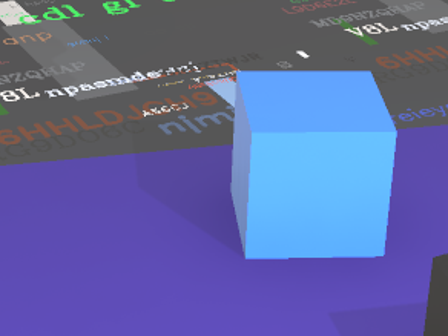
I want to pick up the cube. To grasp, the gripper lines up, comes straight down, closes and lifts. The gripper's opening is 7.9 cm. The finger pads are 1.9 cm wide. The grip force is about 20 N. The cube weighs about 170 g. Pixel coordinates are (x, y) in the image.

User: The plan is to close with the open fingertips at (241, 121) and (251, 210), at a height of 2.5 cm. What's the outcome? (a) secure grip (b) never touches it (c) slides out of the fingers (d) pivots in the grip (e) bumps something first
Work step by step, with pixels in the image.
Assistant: Way in: clear.
The fingers overlap it by 3.2 cm from their tips.
Width at the pads: 5.6 cm
Once gripped, the pads press on it head-on.
Weight: about 170 g
Center of mass: (309, 162), 2.6 cm horizontally from the middle of where it's gripped
The pads can hold that.
Answer: a
